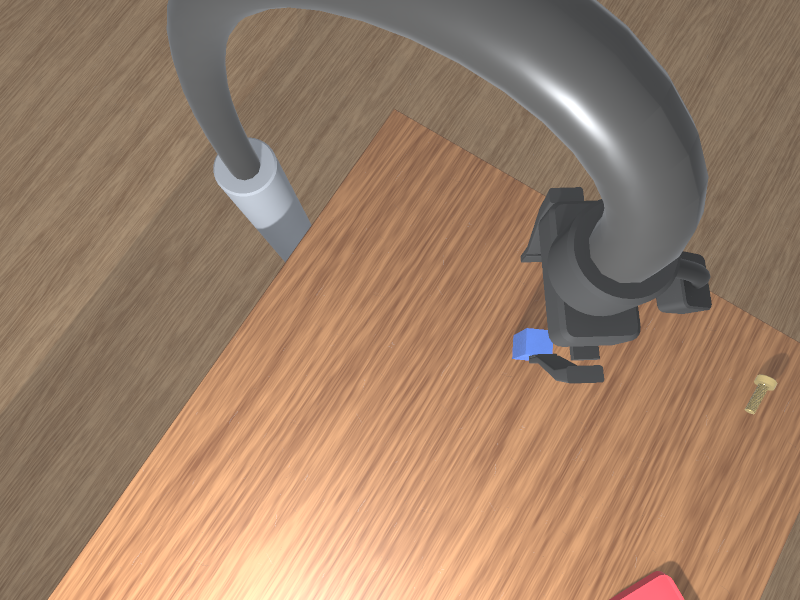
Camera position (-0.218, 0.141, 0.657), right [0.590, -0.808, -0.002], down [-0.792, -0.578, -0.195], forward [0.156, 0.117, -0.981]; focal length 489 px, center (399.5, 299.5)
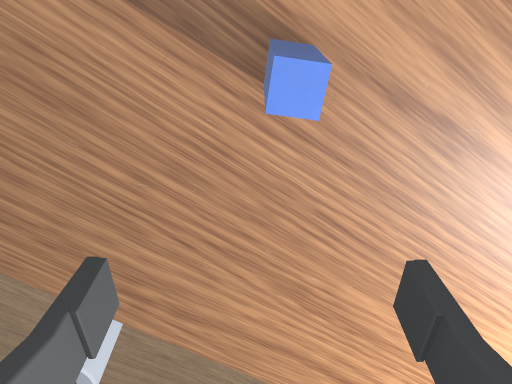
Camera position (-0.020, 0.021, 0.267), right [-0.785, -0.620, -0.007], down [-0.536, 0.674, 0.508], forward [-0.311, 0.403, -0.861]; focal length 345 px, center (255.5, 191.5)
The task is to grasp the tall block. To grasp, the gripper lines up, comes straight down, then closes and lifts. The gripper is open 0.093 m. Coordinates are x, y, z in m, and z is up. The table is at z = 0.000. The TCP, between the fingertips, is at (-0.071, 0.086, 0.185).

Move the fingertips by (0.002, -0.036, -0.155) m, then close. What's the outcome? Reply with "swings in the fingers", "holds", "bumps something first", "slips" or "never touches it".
holds

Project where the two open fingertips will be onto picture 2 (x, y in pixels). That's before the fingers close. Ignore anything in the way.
(219, 80) and (358, 81)
